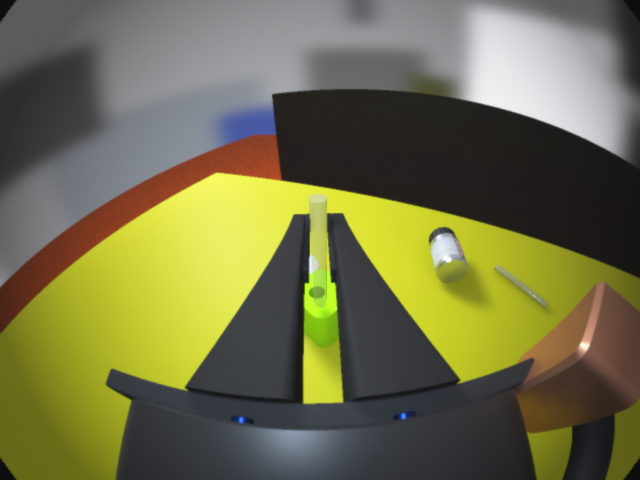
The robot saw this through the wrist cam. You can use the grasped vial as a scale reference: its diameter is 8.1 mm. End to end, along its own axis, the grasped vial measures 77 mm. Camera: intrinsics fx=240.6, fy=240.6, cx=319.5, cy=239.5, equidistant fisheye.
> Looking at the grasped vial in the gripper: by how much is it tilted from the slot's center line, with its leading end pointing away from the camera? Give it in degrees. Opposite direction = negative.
3.6
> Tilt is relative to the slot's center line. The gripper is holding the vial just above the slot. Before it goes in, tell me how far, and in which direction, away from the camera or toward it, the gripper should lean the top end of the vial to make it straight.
3.6 degrees, away from the camera
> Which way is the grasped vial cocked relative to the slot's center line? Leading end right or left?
left
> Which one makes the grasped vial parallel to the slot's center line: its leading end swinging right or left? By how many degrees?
right, 1.7 degrees
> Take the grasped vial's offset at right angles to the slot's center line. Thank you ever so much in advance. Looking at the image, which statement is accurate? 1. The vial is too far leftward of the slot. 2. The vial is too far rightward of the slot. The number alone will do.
2
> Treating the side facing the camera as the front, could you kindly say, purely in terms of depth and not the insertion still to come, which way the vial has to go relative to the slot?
Toward the back
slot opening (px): (317, 292)
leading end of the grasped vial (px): (320, 303)
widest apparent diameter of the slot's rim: 17 px
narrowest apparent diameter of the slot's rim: 12 px
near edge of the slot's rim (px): (317, 298)
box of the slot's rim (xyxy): [308, 286, 325, 298]
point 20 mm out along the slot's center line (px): (315, 271)
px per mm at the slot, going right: 1.4
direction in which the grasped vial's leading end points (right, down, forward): [0.02, 0.78, 0.63]
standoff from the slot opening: 5 mm
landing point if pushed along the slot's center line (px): (320, 307)
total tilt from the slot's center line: 3.9 degrees
